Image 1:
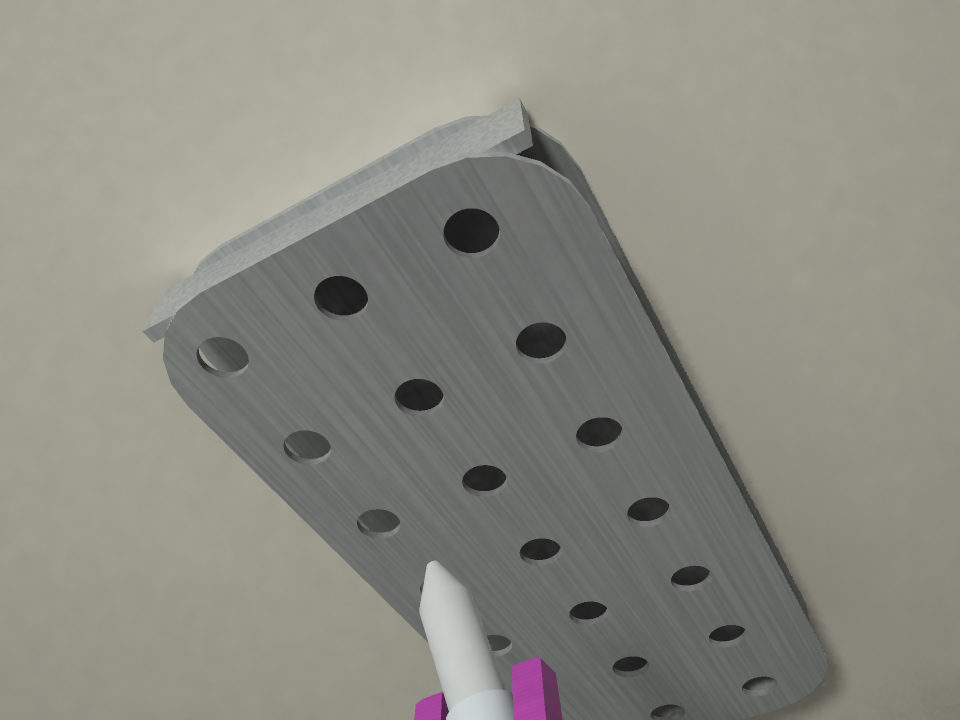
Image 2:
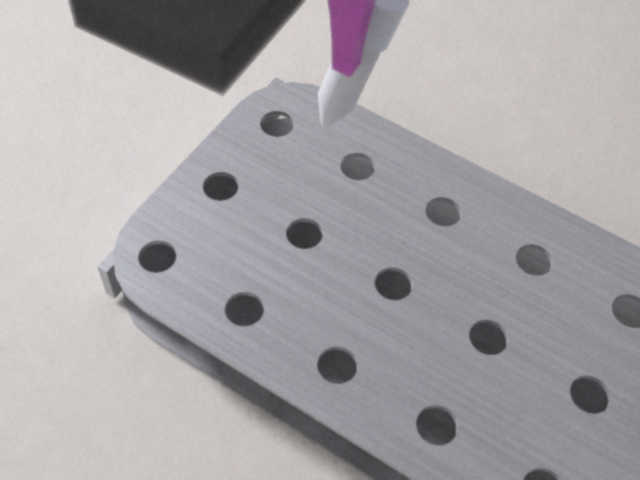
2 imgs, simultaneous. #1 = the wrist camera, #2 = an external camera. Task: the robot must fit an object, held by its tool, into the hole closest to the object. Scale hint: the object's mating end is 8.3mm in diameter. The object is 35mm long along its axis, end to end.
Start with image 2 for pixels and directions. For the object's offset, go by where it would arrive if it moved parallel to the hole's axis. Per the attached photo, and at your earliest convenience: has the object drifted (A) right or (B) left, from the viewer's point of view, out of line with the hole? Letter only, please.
A
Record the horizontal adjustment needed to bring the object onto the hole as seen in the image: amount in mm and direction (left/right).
3.1 mm left
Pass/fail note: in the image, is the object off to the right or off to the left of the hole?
Off to the right
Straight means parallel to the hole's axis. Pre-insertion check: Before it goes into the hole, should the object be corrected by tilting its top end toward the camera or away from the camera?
Its top end should be tilted 7° toward the camera.
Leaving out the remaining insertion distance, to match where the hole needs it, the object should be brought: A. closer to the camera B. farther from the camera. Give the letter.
A
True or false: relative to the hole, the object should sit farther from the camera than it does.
False
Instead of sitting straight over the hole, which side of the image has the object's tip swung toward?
Left
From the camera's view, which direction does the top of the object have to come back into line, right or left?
Left
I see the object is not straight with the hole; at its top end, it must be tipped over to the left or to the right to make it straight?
It must be tipped to the left.
